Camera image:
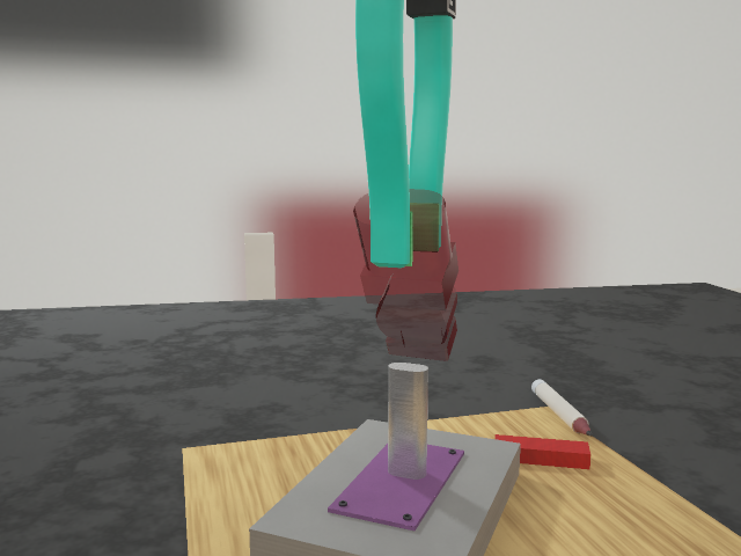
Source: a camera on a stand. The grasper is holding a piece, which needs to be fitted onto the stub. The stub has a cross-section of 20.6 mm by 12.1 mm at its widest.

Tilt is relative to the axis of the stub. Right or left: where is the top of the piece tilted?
left
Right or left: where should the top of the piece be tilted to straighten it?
right
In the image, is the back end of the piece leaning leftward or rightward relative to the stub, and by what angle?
Leftward, 8°
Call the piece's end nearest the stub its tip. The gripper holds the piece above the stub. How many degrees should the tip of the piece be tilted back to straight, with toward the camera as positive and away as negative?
+31°
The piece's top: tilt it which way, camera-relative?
Away from the camera.
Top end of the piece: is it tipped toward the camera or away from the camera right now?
toward
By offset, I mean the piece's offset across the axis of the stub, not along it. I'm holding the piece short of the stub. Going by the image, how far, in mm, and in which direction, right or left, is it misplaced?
7.3 mm, right
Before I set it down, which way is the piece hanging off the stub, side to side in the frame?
Right
